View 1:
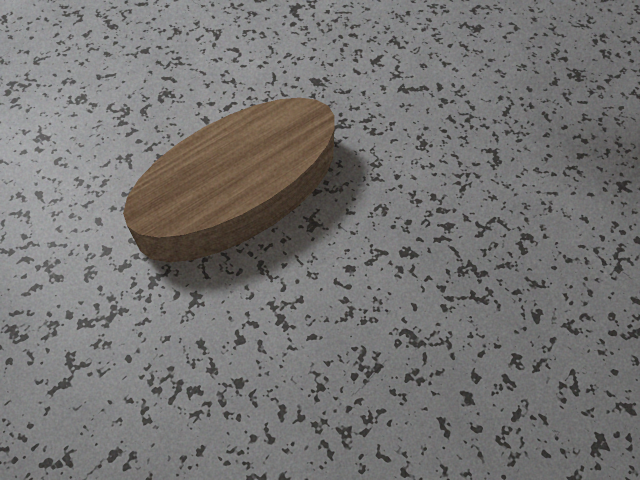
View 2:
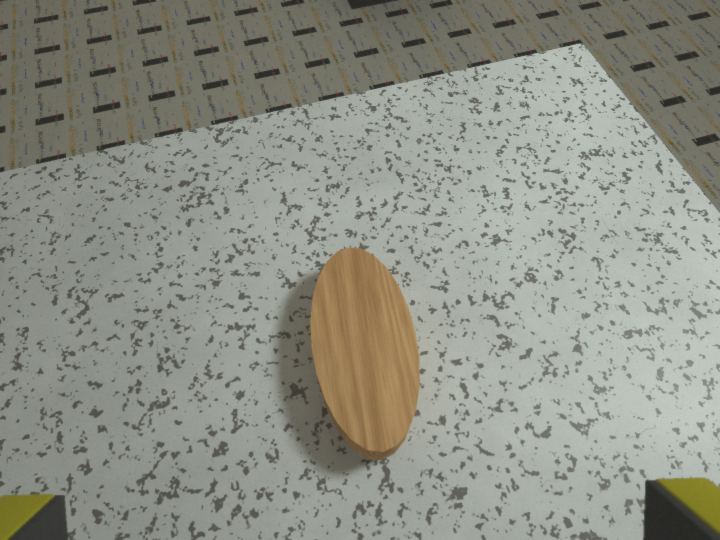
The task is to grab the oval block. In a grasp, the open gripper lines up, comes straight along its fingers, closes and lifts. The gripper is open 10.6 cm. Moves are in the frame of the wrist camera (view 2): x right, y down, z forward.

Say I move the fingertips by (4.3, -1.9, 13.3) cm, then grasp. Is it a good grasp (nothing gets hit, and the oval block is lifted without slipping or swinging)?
No.
